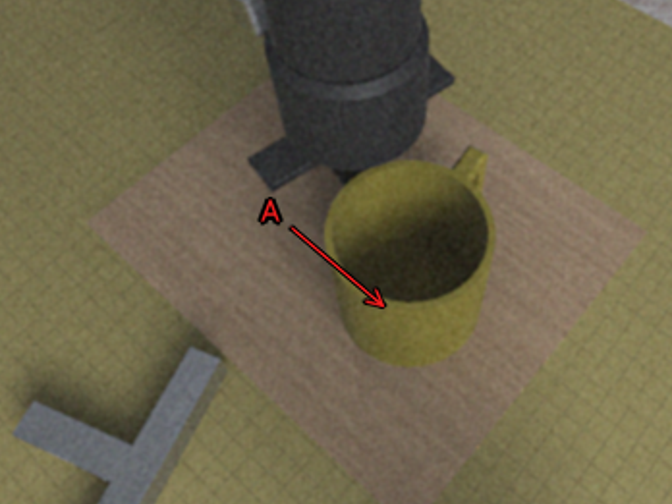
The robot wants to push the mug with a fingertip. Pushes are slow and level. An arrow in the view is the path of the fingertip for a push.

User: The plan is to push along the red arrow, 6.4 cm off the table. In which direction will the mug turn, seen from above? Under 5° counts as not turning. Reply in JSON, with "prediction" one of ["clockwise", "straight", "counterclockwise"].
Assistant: {"prediction": "counterclockwise"}
